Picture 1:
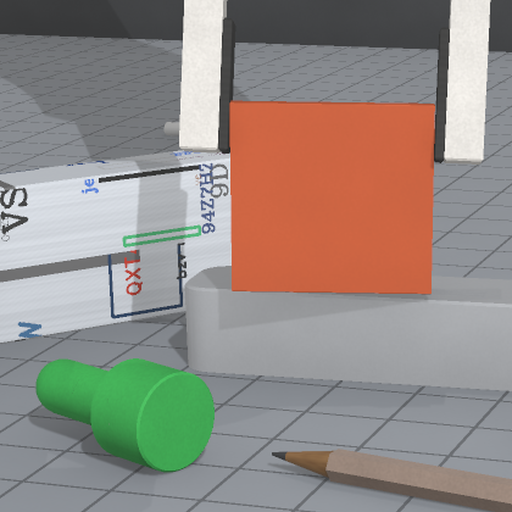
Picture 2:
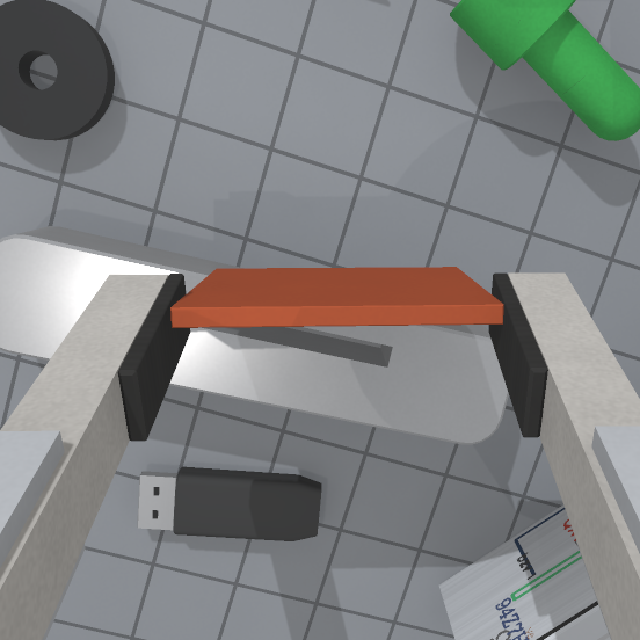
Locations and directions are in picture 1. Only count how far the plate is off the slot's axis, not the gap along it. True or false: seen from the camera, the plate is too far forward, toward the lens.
True

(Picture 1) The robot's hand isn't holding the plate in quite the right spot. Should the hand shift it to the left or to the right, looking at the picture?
It should shift it to the right.
